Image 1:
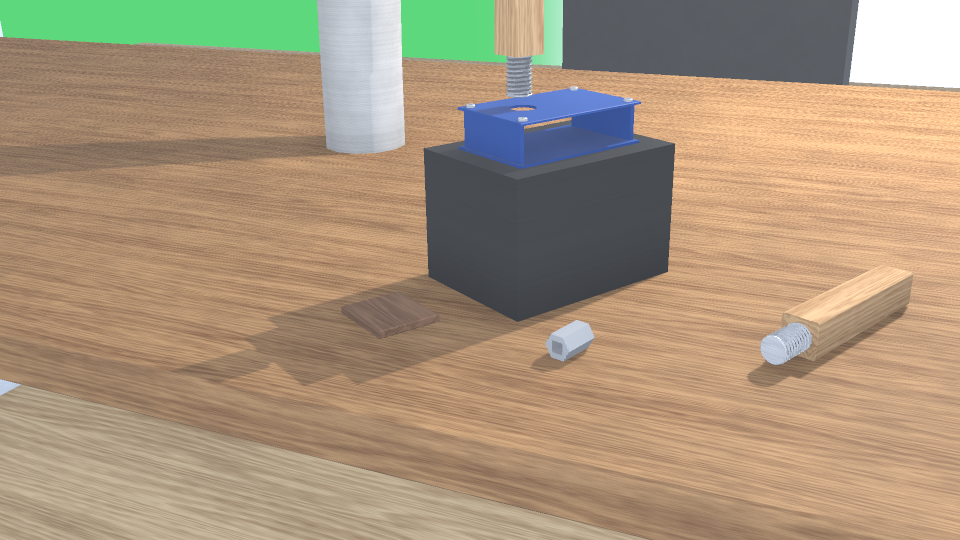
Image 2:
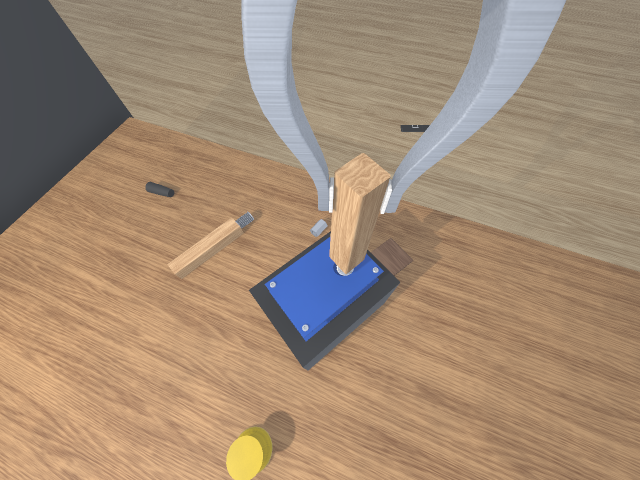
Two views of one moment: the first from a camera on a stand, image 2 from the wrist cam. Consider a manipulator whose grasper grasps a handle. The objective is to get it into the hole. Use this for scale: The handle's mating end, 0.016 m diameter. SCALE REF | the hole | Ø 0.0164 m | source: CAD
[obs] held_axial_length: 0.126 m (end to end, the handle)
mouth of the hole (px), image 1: [522, 107]
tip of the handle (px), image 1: [519, 95]
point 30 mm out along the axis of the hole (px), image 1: [522, 55]
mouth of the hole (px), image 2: [341, 267]
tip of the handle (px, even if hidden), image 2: [344, 267]
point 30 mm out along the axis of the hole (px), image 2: [344, 254]
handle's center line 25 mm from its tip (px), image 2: [346, 256]
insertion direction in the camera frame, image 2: [0.02, 0.47, 0.88]
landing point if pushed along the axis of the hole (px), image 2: [344, 270]
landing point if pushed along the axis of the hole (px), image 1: [519, 106]

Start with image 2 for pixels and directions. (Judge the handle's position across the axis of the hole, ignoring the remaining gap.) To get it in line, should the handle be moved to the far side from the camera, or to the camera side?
To the far side from the camera, 2 mm.

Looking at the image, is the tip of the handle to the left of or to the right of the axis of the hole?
right

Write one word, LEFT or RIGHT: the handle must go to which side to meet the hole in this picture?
LEFT

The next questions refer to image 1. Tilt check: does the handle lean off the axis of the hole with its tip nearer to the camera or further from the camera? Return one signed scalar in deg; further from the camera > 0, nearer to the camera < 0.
-1
